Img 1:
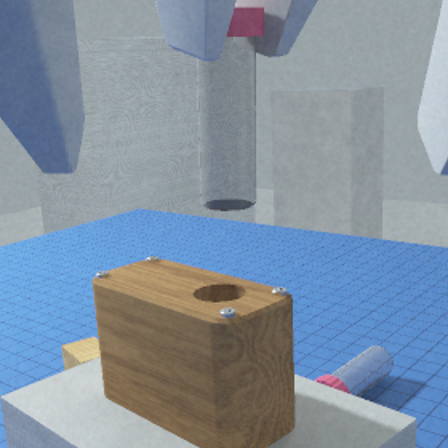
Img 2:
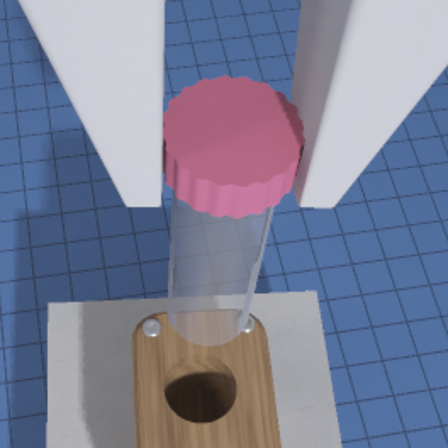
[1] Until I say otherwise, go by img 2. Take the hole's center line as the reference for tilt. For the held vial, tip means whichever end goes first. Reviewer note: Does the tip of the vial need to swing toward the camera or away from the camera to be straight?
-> The tip needs to swing 3.0° away from the camera.
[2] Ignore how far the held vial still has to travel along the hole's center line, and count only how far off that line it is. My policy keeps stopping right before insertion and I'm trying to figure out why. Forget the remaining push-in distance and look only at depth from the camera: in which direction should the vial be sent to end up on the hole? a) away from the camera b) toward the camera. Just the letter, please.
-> b
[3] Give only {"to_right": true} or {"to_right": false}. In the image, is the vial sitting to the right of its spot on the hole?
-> {"to_right": false}
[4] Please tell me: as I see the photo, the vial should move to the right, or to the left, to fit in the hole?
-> To the right
